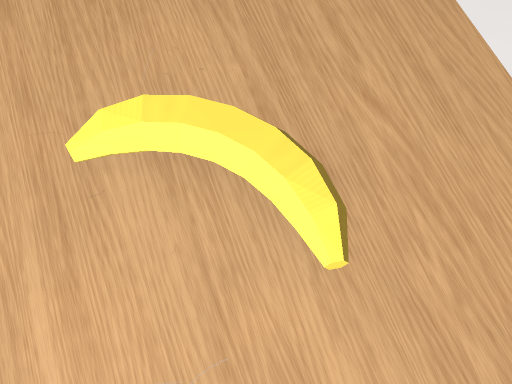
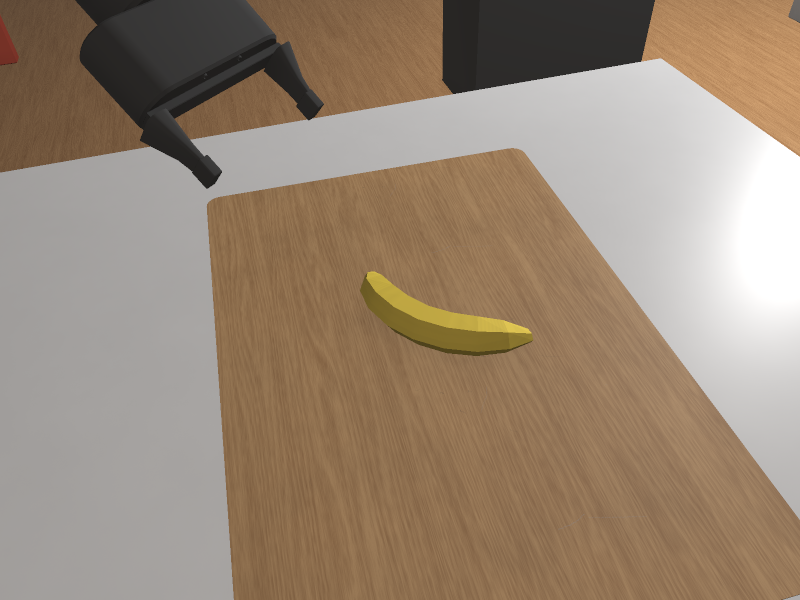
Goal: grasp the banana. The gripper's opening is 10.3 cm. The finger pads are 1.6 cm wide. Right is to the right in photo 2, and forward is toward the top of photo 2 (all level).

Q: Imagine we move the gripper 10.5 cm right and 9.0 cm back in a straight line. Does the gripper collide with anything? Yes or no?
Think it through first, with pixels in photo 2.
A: Path of the gripper's tip: [268, 144] to [411, 212]
Height above the table: 15.5 cm to 15.5 cm
Nothing is in the way.
Answer: No
